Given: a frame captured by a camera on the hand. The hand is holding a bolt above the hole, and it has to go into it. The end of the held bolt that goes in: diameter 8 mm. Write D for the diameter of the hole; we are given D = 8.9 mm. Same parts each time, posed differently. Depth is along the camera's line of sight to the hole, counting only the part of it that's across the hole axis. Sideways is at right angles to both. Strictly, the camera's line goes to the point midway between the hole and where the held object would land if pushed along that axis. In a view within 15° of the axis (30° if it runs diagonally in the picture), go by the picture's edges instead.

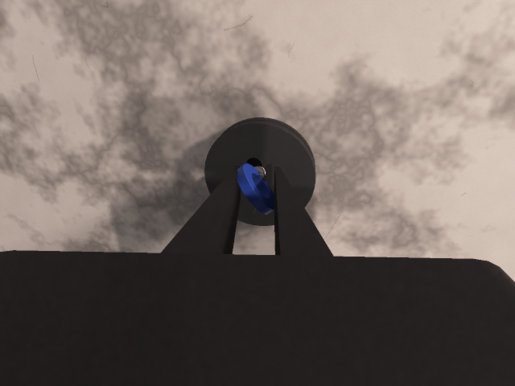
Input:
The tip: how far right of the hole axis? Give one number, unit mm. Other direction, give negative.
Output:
3.8
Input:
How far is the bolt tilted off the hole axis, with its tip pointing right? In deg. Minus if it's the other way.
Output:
-7
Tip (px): (258, 172)
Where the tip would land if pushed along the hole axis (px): (259, 169)

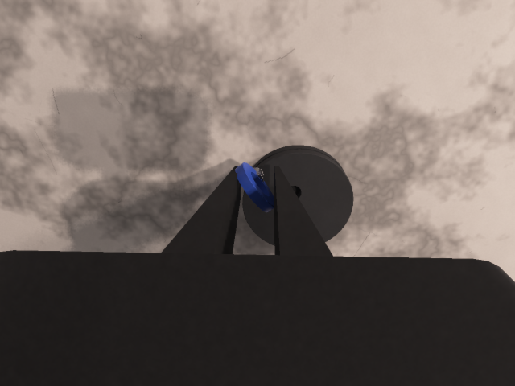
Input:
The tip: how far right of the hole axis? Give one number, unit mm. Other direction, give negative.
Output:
-19.8
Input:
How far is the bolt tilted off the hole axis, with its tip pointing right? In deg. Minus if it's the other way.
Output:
-3
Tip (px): (256, 174)
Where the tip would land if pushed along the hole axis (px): (256, 173)

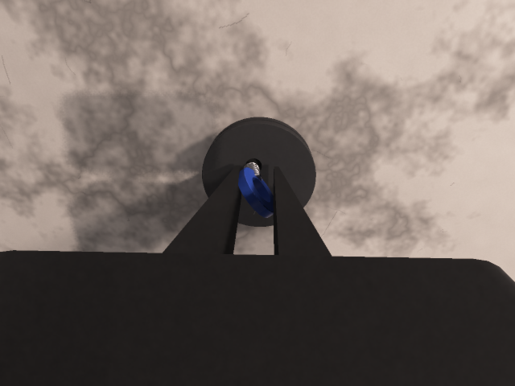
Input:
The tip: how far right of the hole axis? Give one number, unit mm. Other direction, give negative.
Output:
-1.3
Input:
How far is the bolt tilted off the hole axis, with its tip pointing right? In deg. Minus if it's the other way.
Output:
-14
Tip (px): (250, 168)
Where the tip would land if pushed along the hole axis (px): (251, 166)

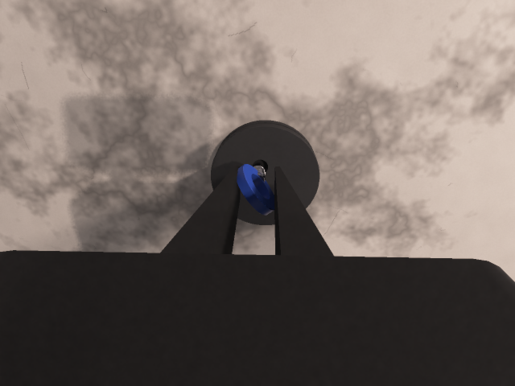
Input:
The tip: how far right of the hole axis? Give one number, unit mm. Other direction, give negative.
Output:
-1.1
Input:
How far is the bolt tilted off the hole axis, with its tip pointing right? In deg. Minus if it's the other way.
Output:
-1
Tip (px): (257, 171)
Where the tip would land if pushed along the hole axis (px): (258, 165)

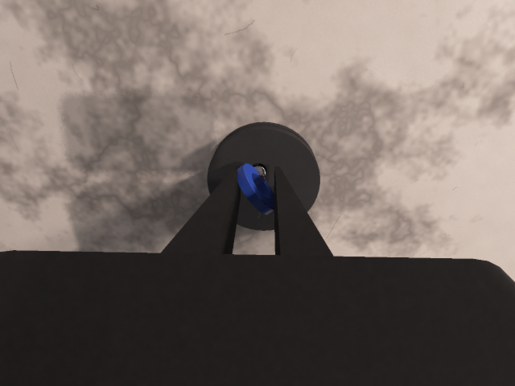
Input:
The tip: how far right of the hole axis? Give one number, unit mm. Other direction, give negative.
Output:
0.0
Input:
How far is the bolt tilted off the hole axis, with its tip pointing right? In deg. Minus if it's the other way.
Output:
0
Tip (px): (258, 172)
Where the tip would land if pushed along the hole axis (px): (258, 170)

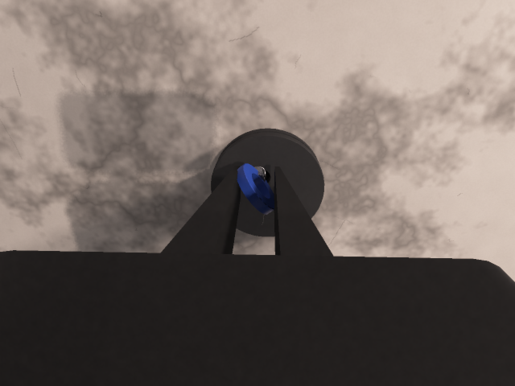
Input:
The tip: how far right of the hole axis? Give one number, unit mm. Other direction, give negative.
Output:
-2.3
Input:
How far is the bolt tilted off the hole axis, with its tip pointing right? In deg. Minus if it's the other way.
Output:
0
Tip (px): (258, 172)
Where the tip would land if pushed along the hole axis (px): (258, 172)
